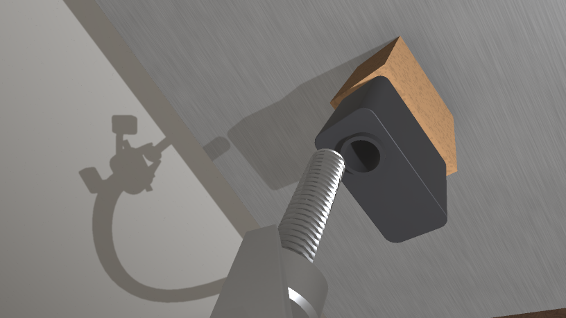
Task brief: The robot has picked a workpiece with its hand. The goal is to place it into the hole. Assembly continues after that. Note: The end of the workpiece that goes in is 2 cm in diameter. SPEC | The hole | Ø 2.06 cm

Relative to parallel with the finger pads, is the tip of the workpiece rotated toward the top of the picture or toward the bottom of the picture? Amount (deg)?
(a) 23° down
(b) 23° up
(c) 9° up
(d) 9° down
c

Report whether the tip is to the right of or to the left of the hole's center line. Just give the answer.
Left

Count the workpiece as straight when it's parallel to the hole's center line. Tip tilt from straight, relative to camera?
9° toward the camera.

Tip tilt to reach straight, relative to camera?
9° away from the camera.
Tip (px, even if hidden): (328, 162)
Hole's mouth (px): (361, 156)
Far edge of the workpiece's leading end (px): (323, 174)
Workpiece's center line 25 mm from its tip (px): (316, 192)
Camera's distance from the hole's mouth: 21.5 cm
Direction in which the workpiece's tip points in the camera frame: [0.33, -0.63, 0.70]
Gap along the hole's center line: 17.7 mm
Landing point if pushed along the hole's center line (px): (335, 149)
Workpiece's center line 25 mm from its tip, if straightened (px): (315, 185)
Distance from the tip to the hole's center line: 15.6 mm
